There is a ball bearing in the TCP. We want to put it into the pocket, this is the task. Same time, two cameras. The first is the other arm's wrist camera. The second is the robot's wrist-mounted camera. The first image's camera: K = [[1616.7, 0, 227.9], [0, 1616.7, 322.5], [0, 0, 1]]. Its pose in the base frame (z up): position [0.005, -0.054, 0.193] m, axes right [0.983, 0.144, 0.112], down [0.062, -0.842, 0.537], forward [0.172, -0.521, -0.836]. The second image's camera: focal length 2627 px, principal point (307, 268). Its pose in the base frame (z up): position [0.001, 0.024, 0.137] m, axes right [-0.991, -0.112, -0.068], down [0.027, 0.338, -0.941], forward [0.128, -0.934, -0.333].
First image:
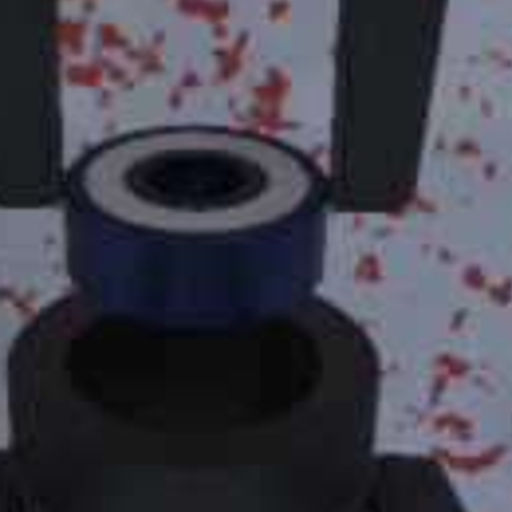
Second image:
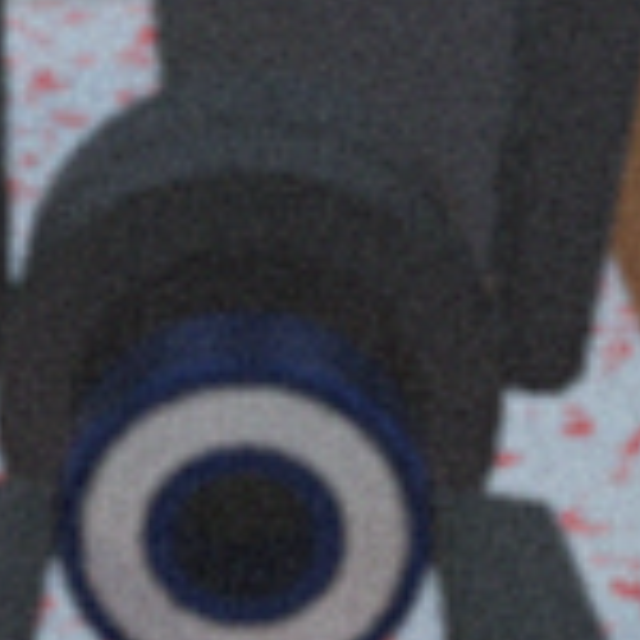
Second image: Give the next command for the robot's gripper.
It's lined up and straight, so slide it straight in.
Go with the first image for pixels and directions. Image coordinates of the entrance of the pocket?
(194, 359)
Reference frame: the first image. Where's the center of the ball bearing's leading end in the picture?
(195, 259)
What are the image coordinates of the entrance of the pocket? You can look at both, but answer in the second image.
(247, 413)
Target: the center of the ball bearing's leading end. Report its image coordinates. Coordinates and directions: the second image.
(245, 480)
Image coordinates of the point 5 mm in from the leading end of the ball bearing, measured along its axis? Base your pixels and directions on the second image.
(244, 516)
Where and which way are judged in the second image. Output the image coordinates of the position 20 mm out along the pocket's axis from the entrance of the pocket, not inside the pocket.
(243, 551)
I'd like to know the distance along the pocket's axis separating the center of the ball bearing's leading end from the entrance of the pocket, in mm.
10 mm
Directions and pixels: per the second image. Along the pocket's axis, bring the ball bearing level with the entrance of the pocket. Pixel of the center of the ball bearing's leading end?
(247, 413)
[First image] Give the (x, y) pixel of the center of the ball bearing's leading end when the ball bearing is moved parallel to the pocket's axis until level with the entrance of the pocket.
(194, 359)
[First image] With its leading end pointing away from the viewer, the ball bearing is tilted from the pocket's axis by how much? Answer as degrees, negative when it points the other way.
0
